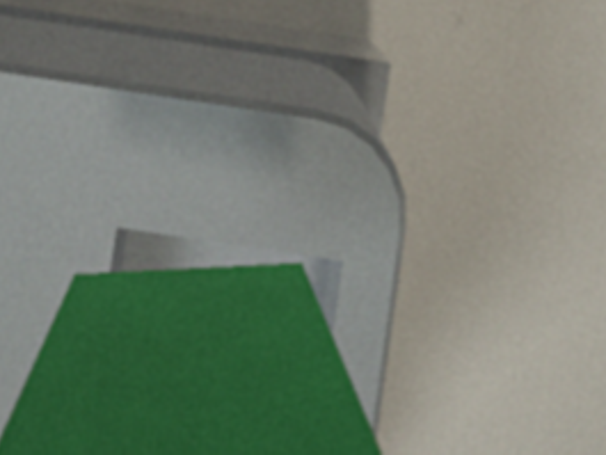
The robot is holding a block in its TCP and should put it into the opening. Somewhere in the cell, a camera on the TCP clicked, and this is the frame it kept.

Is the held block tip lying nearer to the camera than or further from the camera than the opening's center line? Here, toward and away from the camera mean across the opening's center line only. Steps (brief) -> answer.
Leading end at [188, 387], opening at [212, 360]
Gap along the axis ≈ 15.6 mm
Pushed straight in, it lands at [205, 294]
Its miss has a component of 64.3 px nearer to the camera
Scale that way ≈ 8.77 px/mm
Offset = 64.3 / 8.77 = 7.3 mm
=> Nearer
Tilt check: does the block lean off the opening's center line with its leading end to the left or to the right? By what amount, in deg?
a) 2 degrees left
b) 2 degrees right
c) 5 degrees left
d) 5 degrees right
c
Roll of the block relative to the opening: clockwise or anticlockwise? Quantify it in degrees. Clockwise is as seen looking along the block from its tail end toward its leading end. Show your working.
Across its leading end, its midline runs from [80, 395] to [293, 379]
Matched to the opening, that would run from [81, 378] to [292, 396]
So it's rolled about 8° anticlockwise
=> Anticlockwise, 8 degrees
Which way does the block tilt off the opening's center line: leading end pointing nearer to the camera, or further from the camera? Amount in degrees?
Further, 8 degrees
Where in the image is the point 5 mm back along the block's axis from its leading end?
[188, 420]
